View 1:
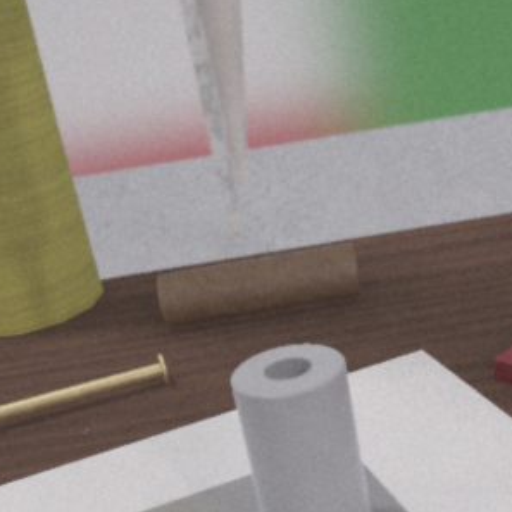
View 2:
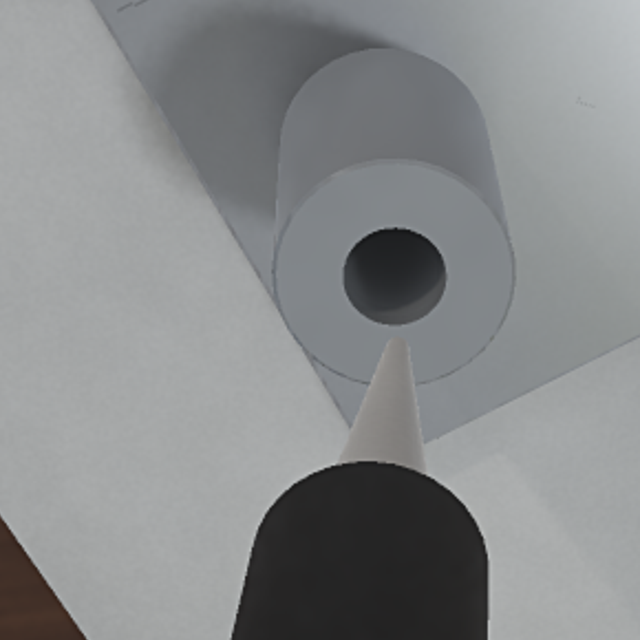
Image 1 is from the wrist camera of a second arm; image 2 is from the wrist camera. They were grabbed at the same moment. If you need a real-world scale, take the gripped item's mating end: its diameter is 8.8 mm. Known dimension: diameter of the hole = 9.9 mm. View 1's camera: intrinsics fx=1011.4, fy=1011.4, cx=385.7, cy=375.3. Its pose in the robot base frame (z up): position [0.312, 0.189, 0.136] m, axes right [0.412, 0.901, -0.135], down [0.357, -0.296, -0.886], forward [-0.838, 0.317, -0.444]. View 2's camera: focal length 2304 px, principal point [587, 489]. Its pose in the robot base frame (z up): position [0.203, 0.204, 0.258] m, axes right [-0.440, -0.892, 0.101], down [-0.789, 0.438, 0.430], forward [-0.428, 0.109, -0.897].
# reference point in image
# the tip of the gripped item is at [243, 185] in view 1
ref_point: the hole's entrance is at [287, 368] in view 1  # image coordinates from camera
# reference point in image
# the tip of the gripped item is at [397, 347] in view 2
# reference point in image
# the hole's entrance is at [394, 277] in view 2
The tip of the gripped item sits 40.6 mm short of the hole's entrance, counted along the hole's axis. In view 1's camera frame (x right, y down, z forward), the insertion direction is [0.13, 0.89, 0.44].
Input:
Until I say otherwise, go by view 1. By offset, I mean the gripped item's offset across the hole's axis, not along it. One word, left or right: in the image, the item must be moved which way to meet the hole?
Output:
right
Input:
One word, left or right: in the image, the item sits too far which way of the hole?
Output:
left
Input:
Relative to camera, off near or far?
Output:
Near
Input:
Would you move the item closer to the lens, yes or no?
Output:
No
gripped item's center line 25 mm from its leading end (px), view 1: [223, 37]
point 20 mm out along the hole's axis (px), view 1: [269, 276]
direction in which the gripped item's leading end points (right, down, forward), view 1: [0.07, 0.88, 0.47]
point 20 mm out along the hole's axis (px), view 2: [400, 356]
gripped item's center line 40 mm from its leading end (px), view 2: [369, 575]
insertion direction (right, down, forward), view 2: [-0.10, -0.43, 0.90]
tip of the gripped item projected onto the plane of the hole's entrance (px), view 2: [385, 185]
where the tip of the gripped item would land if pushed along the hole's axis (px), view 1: [284, 389]
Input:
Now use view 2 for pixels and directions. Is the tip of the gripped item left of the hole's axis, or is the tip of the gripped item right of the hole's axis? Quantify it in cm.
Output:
left, 0.02 cm
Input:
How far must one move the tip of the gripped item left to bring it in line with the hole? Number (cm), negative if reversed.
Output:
-0.02
